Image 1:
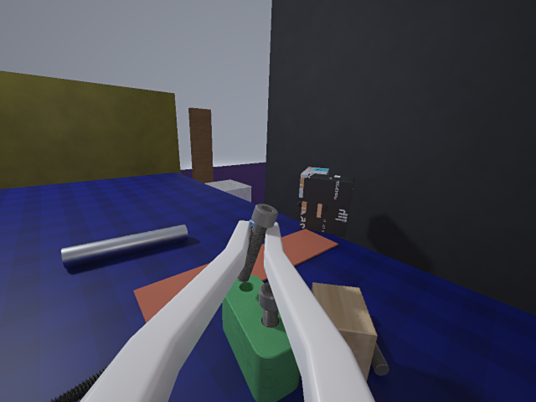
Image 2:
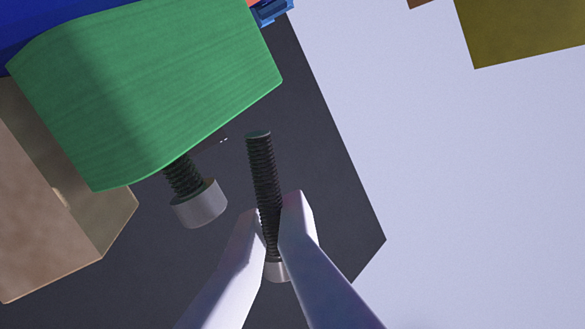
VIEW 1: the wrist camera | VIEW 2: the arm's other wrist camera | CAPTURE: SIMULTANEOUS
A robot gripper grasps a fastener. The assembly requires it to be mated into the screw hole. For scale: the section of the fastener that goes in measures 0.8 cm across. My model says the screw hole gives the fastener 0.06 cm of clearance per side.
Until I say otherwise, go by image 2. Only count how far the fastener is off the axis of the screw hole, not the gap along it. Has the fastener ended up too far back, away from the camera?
No
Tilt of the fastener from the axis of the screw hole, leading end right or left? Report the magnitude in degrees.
16.5° right
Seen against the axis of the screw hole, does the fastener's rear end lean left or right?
Left
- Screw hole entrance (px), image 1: (246, 286)
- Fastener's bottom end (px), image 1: (242, 277)
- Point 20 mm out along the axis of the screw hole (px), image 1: (247, 258)
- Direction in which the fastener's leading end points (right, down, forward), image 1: [-0.31, 0.88, 0.35]
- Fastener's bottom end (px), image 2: (257, 133)
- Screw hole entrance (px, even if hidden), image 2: (236, 103)
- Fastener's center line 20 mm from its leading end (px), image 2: (268, 197)
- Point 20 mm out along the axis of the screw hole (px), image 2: (267, 161)
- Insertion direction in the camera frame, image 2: [-0.42, -0.85, -0.31]
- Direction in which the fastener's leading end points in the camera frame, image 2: [-0.15, -0.95, -0.28]
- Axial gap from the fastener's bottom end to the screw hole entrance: 10 mm
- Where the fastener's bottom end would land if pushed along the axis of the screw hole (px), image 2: (241, 103)
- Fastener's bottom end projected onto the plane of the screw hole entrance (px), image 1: (242, 291)
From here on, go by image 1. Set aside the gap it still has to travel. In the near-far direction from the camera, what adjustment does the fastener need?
Move it farther from the camera.
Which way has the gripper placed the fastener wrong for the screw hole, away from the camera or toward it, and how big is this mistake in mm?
Toward the camera, 4 mm.
